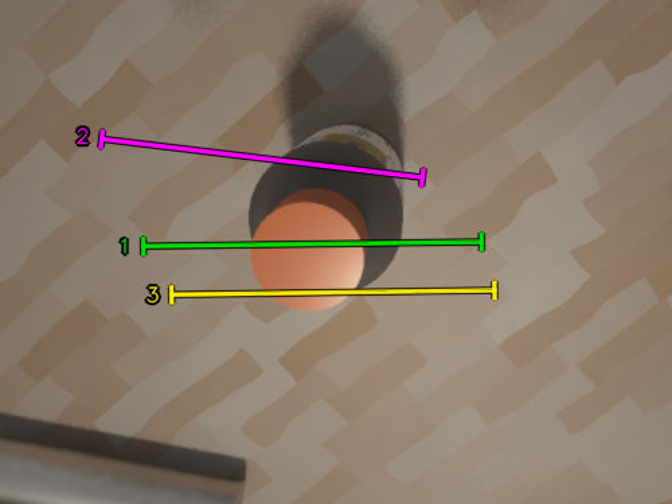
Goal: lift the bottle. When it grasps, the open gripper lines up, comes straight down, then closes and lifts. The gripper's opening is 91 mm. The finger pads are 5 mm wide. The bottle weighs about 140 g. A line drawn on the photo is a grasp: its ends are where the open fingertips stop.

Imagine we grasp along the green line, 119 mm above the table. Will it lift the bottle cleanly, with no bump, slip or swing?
Yes.
